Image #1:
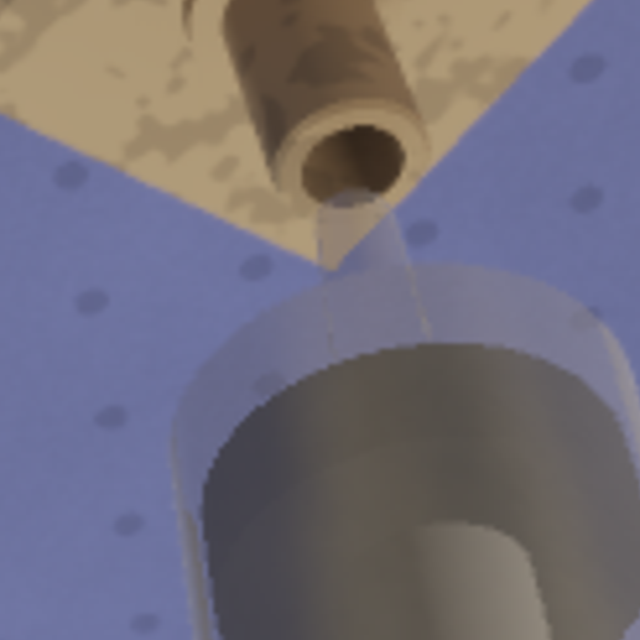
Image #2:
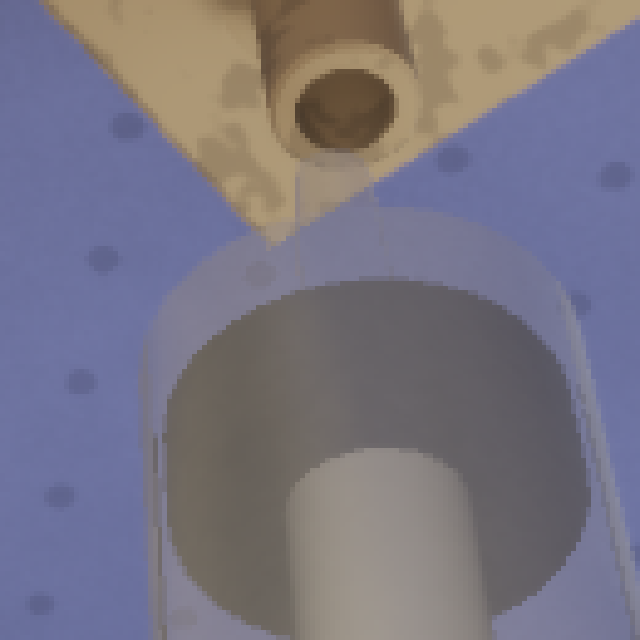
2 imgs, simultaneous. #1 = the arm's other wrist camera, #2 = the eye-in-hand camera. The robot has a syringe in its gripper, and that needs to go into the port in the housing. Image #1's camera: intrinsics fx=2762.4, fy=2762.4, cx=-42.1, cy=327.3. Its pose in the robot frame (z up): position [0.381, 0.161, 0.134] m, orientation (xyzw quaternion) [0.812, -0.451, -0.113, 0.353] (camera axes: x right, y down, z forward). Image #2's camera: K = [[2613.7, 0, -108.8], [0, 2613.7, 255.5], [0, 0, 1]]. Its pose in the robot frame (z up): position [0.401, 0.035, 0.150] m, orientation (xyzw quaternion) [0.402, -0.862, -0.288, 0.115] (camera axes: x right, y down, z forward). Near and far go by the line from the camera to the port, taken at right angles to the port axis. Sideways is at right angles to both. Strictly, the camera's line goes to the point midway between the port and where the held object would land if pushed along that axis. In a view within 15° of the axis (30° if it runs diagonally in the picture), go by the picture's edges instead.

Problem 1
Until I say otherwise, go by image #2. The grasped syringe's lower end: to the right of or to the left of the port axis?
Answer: left
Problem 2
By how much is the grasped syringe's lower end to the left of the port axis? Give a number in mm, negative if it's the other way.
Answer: 1.5
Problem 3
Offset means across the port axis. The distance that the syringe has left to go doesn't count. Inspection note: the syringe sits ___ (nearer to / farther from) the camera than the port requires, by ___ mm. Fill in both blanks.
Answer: Farther from, 0.8 mm
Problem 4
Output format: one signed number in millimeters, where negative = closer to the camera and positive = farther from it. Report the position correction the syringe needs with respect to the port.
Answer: -0.8
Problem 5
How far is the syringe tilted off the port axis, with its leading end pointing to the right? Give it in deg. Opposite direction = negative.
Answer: 2
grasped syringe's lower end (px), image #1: (353, 219)
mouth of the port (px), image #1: (353, 167)
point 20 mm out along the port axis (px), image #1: (446, 415)
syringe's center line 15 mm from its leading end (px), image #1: (397, 416)
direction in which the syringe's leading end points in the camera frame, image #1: [-0.04, -0.69, 0.72]
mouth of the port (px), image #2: (345, 110)
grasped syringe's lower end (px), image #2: (332, 178)
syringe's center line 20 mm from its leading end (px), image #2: (365, 422)
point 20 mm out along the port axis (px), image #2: (385, 314)
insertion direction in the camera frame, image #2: [0.03, -0.59, 0.81]
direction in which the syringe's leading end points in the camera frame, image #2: [0.04, -0.66, 0.75]
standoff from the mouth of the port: 5.5 mm
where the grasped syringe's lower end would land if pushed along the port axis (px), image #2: (322, 126)
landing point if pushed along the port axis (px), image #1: (330, 156)
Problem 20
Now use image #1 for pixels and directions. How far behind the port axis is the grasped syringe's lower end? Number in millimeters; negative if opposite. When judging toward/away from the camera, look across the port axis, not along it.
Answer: -1.4
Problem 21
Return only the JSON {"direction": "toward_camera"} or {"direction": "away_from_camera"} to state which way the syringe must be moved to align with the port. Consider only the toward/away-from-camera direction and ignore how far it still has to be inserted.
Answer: {"direction": "away_from_camera"}
